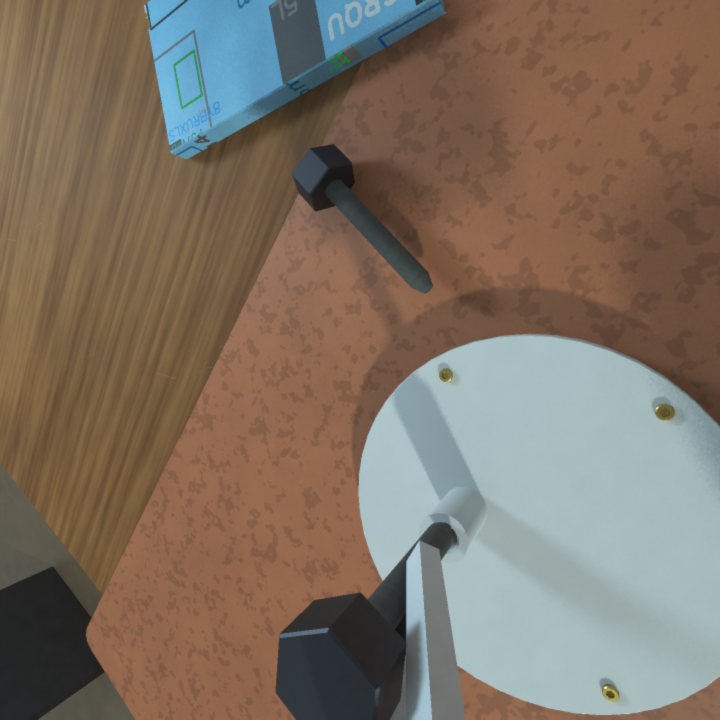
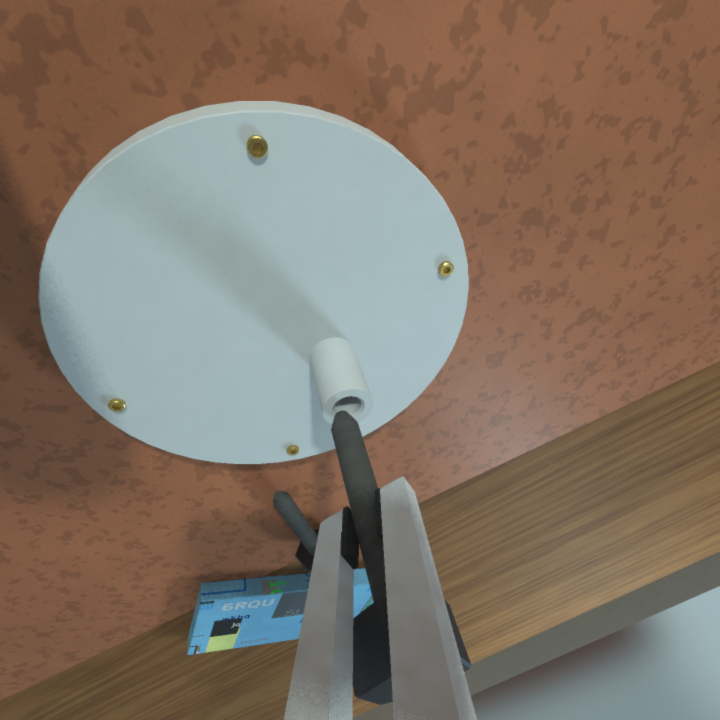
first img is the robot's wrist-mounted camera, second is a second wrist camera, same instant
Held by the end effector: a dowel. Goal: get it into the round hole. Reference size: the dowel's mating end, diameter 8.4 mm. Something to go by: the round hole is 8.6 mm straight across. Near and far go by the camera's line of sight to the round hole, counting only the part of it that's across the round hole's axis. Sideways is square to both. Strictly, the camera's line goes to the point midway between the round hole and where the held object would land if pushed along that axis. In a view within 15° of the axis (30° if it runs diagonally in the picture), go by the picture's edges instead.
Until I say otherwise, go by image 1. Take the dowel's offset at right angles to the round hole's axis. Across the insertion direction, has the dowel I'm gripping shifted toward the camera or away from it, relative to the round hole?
It has shifted toward the camera.
